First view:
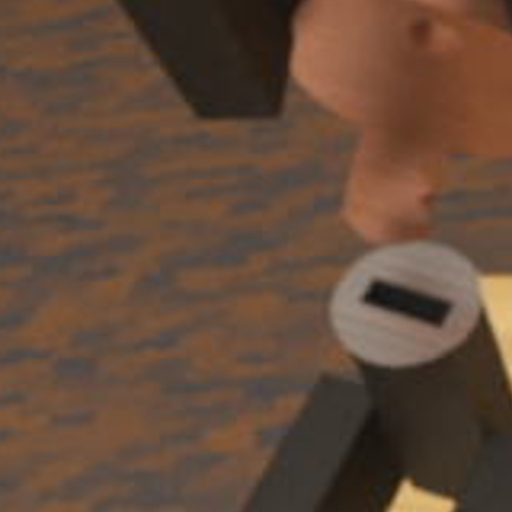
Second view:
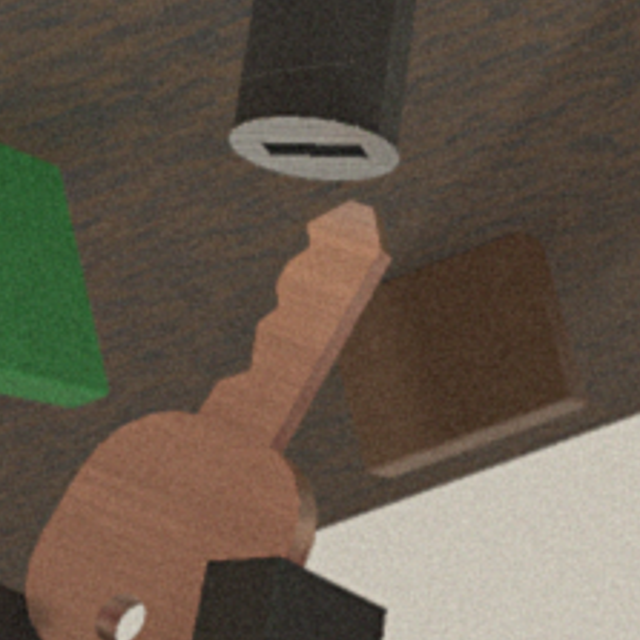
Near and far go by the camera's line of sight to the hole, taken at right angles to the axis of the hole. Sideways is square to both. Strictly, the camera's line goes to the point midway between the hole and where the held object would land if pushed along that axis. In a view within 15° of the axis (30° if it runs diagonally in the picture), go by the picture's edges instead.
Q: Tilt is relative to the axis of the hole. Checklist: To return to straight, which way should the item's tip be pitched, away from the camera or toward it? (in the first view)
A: The tip should be pitched 16° toward the camera.
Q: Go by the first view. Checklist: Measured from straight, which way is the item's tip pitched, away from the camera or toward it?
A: The tip is pitched 16° away from the camera.
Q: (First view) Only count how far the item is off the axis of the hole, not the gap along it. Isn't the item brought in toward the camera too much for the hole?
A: No
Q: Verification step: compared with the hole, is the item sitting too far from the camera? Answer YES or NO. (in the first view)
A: YES
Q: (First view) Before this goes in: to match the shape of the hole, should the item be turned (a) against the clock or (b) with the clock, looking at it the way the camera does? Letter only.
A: b
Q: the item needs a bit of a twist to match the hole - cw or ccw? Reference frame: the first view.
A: cw
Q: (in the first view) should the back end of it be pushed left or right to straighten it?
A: left
